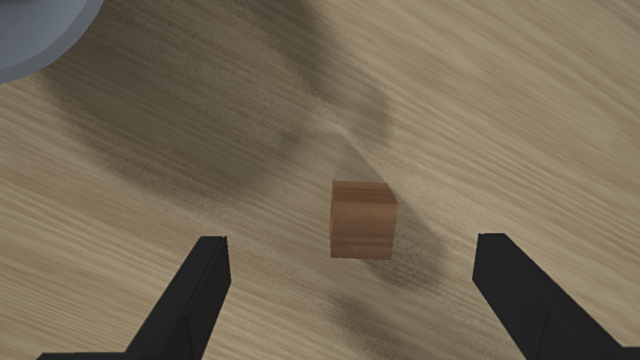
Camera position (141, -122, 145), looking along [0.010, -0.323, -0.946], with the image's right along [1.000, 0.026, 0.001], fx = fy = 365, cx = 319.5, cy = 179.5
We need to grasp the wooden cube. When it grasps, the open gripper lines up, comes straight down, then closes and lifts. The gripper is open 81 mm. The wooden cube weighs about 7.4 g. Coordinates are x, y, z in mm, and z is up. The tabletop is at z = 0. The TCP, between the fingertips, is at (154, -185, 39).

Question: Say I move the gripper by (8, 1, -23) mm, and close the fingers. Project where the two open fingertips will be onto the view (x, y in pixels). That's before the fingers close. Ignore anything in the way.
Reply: (264, 227) and (472, 224)

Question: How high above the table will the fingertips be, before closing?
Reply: 16 mm

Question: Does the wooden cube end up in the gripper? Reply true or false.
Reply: true

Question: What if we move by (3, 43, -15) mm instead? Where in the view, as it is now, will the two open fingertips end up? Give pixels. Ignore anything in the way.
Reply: (243, 122) and (487, 119)

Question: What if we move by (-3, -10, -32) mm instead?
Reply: (241, 240) and (433, 238)

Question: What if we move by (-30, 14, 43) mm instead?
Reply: (31, 305) and (427, 301)
